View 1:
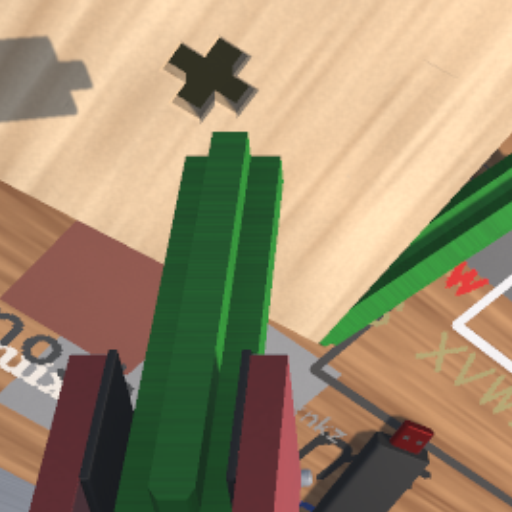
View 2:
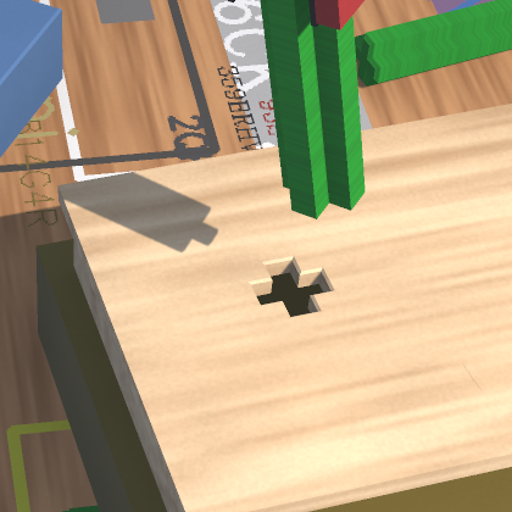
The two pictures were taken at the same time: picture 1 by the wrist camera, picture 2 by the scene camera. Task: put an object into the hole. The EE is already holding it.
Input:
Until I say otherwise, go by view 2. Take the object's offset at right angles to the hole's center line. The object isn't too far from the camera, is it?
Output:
No, it isn't.
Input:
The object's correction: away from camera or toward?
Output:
Away from the camera.
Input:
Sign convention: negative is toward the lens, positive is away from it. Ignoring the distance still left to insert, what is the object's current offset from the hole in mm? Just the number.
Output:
-1.7
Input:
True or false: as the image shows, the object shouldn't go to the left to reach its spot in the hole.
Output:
False
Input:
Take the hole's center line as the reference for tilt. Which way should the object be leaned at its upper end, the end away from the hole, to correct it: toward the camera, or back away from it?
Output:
Back away from it
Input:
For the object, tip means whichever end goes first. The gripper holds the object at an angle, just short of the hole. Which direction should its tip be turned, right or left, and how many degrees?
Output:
Left, 10 degrees
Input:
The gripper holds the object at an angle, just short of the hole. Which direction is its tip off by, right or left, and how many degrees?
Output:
Right, 10 degrees
